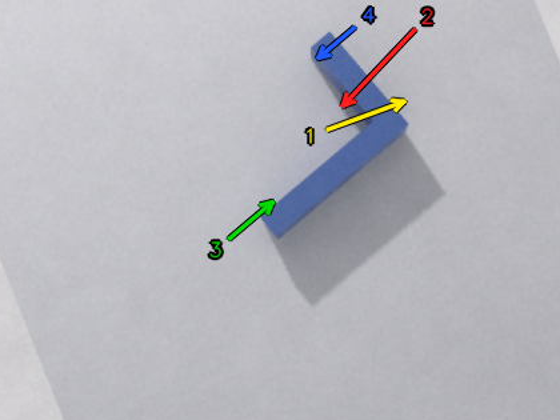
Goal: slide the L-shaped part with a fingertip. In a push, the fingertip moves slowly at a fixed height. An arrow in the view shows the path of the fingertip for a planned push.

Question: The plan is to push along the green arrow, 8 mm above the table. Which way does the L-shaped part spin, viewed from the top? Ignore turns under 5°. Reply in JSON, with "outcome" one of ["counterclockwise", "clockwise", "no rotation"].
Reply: {"outcome": "no rotation"}
